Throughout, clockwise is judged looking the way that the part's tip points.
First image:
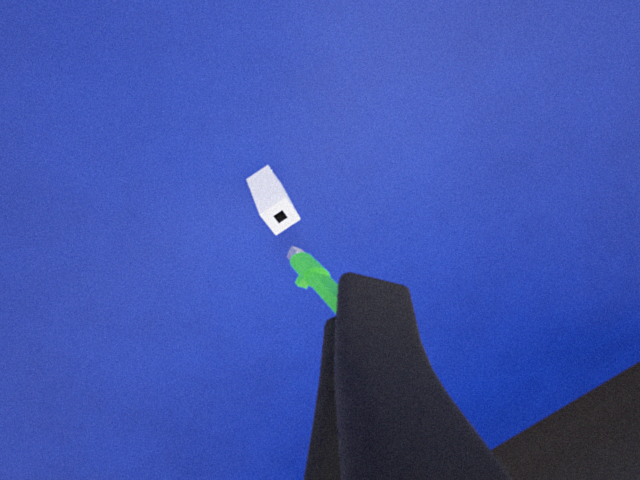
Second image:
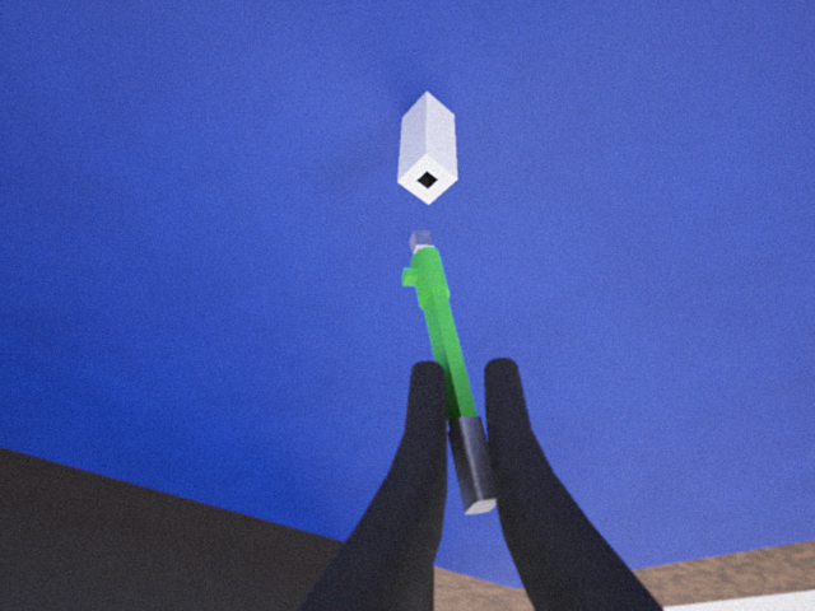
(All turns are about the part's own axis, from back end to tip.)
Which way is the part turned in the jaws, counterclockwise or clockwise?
Clockwise
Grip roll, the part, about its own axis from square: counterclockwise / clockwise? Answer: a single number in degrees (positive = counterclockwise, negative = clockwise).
-18.9
